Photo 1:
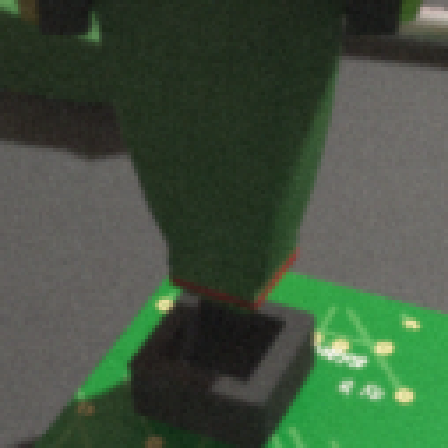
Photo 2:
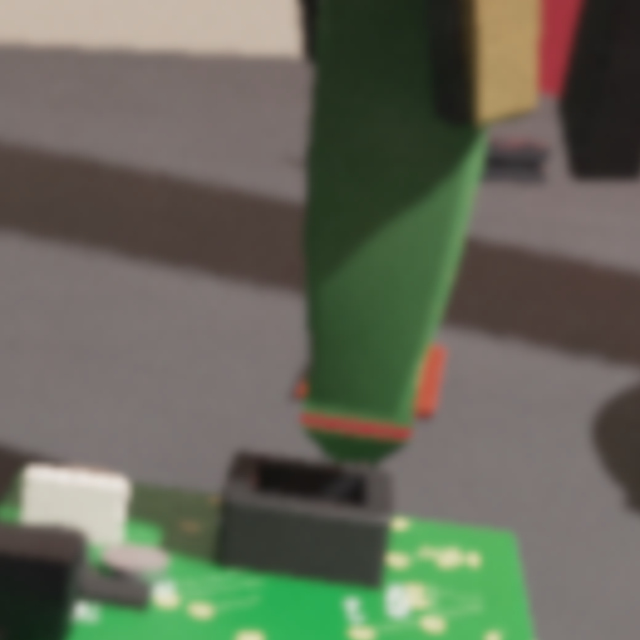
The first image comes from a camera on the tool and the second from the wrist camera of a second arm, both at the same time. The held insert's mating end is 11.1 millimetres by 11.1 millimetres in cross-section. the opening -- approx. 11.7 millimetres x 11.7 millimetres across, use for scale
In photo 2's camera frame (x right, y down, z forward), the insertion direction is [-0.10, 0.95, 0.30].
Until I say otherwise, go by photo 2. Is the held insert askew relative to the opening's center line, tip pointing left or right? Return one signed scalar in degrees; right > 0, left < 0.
0
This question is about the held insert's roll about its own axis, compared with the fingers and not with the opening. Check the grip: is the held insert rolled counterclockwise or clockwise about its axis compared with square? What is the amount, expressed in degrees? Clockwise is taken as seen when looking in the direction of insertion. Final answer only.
clockwise, 29°
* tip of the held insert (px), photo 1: (236, 296)
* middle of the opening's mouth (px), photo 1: (223, 338)
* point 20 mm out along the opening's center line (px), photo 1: (215, 203)
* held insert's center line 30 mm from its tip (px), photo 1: (225, 81)
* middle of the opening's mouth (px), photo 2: (310, 482)
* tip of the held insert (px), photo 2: (353, 457)
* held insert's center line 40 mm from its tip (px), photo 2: (408, 65)
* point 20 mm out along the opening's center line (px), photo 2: (335, 294)
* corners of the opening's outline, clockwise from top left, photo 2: (258, 459), (367, 474), (365, 507), (250, 492)
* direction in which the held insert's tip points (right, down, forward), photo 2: [-0.10, 0.95, 0.30]
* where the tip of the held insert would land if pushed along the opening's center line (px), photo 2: (349, 487)
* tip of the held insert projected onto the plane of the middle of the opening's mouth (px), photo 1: (237, 317)
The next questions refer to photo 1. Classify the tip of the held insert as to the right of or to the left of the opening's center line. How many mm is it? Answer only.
right, 2 mm
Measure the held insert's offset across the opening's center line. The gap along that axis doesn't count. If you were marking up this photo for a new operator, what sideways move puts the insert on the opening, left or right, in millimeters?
Left, 2 mm
